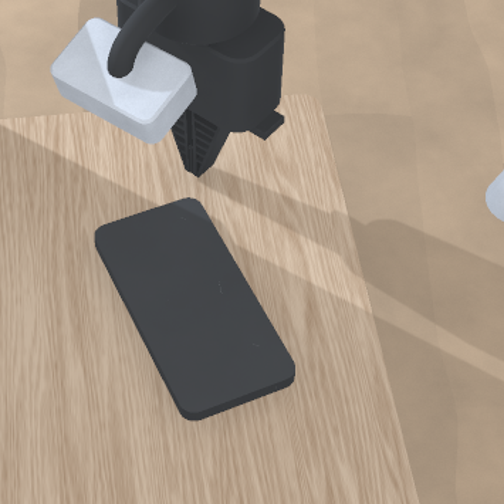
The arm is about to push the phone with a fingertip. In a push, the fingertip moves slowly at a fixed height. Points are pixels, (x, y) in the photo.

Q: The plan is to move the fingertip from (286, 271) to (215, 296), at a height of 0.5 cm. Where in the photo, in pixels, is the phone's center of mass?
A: (191, 303)

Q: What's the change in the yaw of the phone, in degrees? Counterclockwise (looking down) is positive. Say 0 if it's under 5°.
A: 0
